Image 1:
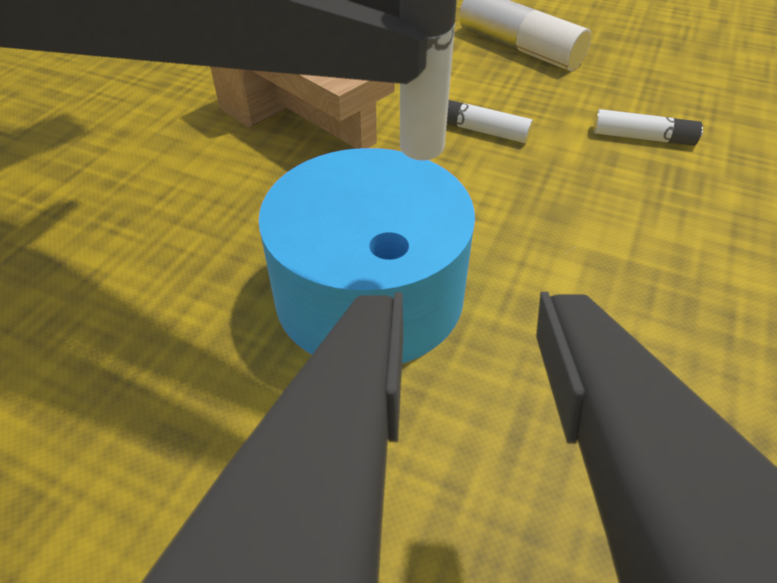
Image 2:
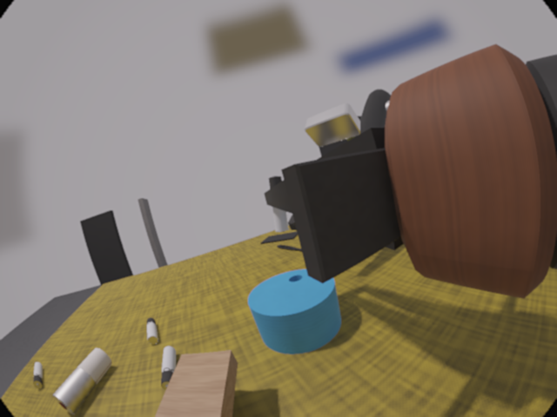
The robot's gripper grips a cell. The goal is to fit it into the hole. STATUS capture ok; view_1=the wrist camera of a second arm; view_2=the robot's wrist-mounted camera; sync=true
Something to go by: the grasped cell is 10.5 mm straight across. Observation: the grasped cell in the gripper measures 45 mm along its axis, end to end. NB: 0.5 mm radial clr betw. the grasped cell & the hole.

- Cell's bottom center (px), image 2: (282, 230)
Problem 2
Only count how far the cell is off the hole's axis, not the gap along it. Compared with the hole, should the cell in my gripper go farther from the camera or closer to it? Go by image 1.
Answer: It should go farther from the camera.
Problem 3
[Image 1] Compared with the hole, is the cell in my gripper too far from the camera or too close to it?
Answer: It's too close to the camera.
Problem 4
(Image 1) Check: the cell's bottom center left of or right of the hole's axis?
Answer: Right
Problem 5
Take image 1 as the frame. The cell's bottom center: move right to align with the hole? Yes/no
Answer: No
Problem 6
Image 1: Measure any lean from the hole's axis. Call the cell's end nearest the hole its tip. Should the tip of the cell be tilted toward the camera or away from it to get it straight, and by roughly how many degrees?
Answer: Toward the camera, 9°
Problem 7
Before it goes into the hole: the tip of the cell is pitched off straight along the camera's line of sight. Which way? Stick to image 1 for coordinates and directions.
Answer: Away from the lens
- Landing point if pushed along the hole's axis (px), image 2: (293, 273)
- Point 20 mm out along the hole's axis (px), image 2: (289, 256)
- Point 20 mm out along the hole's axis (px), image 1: (389, 190)
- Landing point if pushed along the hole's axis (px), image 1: (416, 263)
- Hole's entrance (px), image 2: (295, 278)
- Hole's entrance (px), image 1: (389, 245)
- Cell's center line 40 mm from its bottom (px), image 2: (275, 182)
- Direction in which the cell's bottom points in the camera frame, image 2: [0.13, 0.99, -0.01]
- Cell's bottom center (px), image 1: (422, 145)
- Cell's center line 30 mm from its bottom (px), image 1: (427, 30)
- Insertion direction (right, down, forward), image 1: [0.00, 0.67, 0.74]
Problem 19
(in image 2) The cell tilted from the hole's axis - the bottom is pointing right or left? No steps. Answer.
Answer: Left
